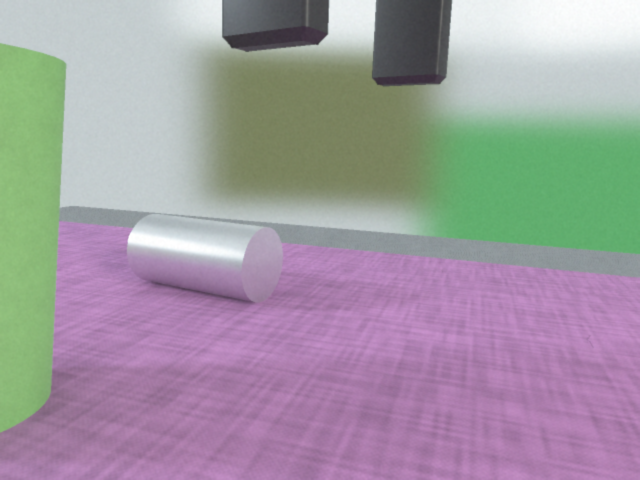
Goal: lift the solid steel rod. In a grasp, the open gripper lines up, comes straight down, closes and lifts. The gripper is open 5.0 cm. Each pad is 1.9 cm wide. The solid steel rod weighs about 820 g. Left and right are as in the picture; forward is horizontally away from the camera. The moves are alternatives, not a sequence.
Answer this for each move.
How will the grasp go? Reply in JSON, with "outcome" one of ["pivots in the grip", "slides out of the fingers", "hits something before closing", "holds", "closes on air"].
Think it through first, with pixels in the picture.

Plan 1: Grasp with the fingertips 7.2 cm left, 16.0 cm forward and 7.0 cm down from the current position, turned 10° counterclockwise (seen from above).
Open fingertips: [173, 241] and [228, 228]
Their height above the table: 3.3 cm
Way in: clear.
The fingers overlap it by 0.8 cm from their tips.
They meet a corner or a slope.
That's too steep for friction to hold.
Answer: {"outcome": "slides out of the fingers"}

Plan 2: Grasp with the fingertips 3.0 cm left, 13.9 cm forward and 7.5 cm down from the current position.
Open fingertips: [241, 263] and [301, 247]
Their height above the table: 2.7 cm
Way in: clear.
The fingers overlap it by 1.4 cm from their tips.
They meet a corner or a slope.
That's too steep for friction to hold.
Answer: {"outcome": "slides out of the fingers"}

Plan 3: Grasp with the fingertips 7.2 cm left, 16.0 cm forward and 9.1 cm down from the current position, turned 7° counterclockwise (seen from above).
Open fingertips: [173, 280] and [231, 262]
Their height above the table: 1.2 cm
Way in: clear.
The fingers overlap it by 3.0 cm from their tips.
Width at the pads: 4.1 cm
Once gripped, the pads press on it head-on.
Weight: about 820 g
Center of mass: [205, 255], 0.0 cm horizontally from the middle of where it's gripped
The pads can hold that.
Answer: {"outcome": "holds"}

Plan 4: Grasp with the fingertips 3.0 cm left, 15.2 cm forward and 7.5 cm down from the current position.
Open fingertips: [245, 256] and [302, 242]
Their height above the table: 2.8 cm
Way in: a finger hits the solid steel rod at [232, 240].
Answer: {"outcome": "hits something before closing"}

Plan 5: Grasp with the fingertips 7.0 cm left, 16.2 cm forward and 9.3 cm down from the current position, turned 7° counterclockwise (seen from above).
Open fingertips: [177, 283] and [234, 264]
Their height above the table: 1.0 cm
Way in: clear.
The fingers overlap it by 3.2 cm from their tips.
Width at the pads: 4.0 cm
Once gripped, the pads press on it head-on.
Weight: about 820 g
Center of mass: [205, 255], 0.1 cm horizontally from the middle of where it's gripped
The pads can hold that.
Answer: {"outcome": "holds"}

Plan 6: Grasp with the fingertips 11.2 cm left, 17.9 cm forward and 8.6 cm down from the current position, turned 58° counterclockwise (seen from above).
Open fingertips: [143, 244] and [151, 261]
Their height above the table: 1.7 cm
Way in: a finger hits the solid steel rod at [165, 227].
Answer: {"outcome": "hits something before closing"}
